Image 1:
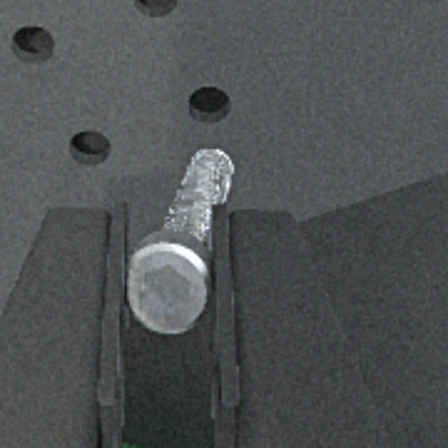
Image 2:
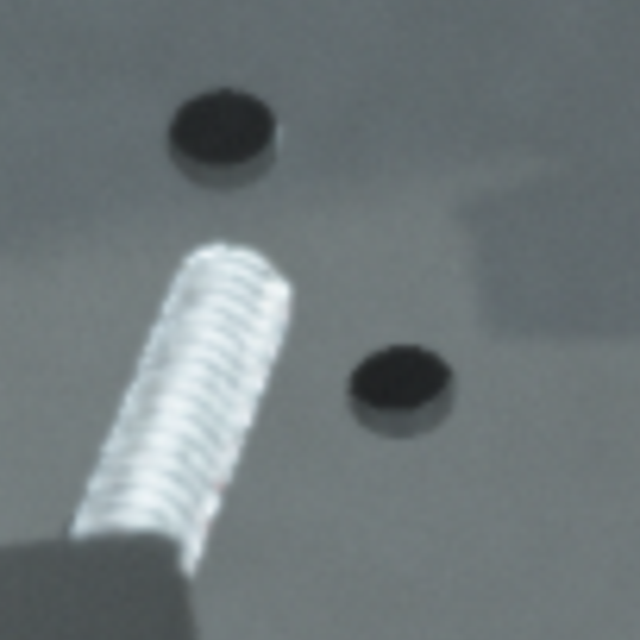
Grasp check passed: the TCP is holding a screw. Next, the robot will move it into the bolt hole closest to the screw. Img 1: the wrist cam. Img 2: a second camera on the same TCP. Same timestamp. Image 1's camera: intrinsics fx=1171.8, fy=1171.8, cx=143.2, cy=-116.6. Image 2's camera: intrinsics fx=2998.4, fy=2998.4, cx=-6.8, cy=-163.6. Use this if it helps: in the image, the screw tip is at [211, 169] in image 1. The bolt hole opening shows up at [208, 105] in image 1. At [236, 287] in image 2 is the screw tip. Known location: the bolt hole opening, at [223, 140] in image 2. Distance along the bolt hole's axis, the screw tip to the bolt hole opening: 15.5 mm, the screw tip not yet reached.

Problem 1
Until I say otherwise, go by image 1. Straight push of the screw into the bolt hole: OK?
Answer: Not yet. Tilt the screw's tail end 7° to the right and 20° further from the camera, pivoting on its tip. Then push it straight in.
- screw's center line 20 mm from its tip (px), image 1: [193, 218]
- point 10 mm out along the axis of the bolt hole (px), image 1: [210, 145]
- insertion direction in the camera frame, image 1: [0.02, -0.39, 0.92]
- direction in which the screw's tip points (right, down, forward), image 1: [0.17, -0.05, 0.98]
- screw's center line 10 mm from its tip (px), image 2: [182, 424]
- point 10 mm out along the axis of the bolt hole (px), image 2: [232, 231]
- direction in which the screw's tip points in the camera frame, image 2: [0.33, -0.54, 0.78]
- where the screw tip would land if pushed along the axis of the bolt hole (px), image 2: [222, 140]
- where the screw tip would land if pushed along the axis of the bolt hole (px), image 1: [208, 104]
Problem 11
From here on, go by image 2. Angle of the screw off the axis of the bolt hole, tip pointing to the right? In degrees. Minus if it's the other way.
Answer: 19
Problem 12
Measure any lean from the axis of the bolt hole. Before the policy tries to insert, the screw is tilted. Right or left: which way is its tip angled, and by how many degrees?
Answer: Right, 19 degrees
